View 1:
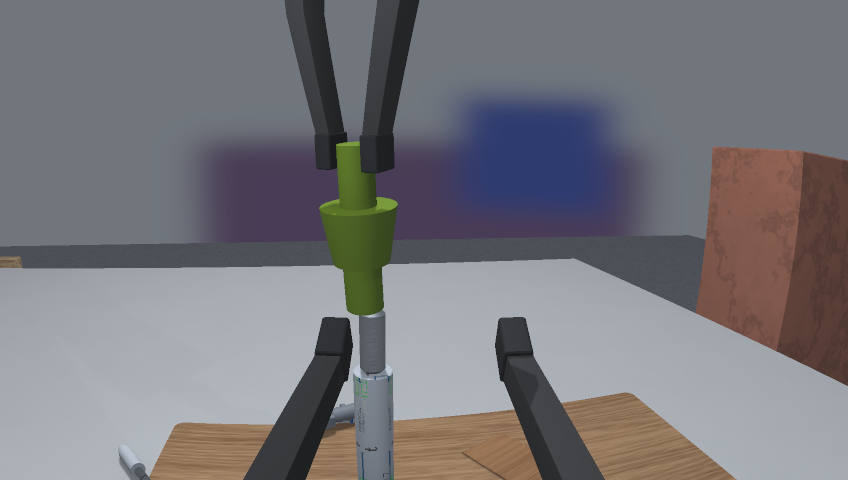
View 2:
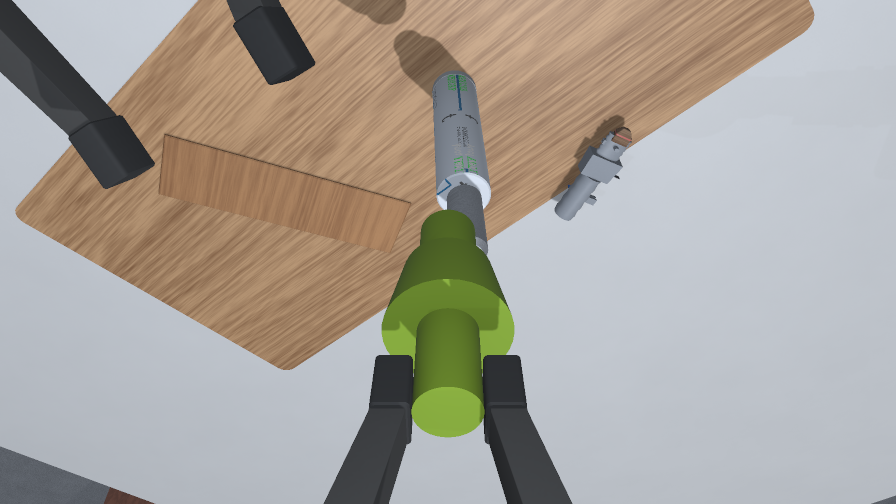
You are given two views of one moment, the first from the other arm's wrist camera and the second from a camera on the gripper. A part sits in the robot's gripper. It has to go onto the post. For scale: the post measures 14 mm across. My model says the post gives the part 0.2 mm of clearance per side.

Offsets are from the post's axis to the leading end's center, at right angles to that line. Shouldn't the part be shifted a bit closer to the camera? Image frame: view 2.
No
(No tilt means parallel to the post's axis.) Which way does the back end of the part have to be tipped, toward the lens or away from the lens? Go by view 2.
Away from the lens
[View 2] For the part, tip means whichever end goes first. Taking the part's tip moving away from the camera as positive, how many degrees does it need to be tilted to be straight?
-8°
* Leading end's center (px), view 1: [365, 307]
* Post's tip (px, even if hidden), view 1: [372, 309]
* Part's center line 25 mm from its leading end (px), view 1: [361, 258]
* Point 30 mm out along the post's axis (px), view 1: [371, 253]
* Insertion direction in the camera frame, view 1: [-0.02, 0.98, 0.18]
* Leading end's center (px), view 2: [447, 232]
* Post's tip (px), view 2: [469, 254]
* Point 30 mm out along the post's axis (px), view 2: [475, 316]
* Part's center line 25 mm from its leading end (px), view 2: [447, 276]
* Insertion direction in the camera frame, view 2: [-0.04, -0.66, 0.75]
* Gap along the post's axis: 7 mm
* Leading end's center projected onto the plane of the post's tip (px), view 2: [447, 219]
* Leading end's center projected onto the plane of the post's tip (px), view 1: [365, 321]
